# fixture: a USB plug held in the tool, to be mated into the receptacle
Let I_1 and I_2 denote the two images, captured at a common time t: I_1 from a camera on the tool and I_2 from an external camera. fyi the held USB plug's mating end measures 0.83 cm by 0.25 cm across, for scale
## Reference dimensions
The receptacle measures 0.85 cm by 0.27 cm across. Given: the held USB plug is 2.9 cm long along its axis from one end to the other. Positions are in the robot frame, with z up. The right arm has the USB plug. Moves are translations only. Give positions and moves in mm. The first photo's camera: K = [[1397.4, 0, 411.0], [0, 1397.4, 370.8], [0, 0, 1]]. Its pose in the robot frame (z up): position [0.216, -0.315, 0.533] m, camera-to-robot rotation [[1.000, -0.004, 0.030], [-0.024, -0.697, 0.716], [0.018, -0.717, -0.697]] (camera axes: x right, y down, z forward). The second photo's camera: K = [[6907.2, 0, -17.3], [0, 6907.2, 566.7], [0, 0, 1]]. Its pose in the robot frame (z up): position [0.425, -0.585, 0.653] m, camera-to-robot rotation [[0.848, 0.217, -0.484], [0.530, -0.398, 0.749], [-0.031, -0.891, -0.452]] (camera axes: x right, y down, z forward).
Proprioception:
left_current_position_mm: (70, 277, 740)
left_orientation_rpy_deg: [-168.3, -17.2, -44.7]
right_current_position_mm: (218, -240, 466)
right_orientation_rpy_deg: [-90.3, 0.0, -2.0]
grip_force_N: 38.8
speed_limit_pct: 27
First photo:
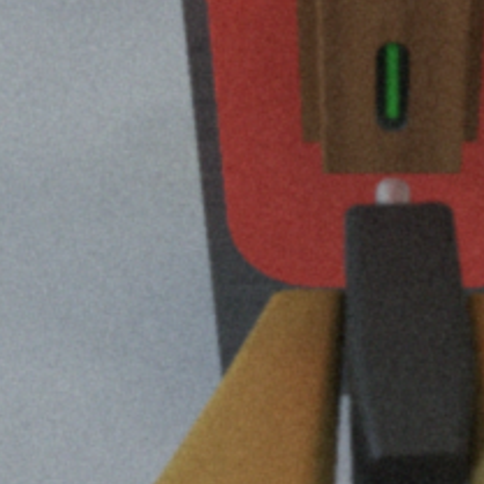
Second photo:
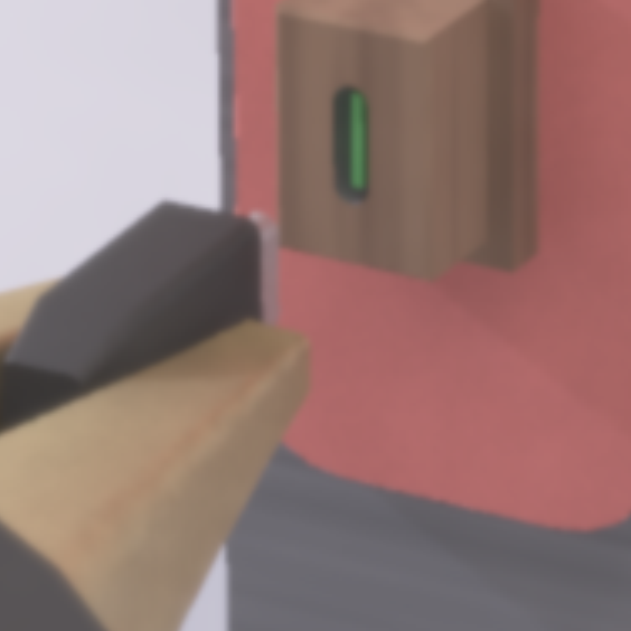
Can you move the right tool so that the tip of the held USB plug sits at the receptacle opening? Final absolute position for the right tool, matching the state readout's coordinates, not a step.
(218, -229, 470)
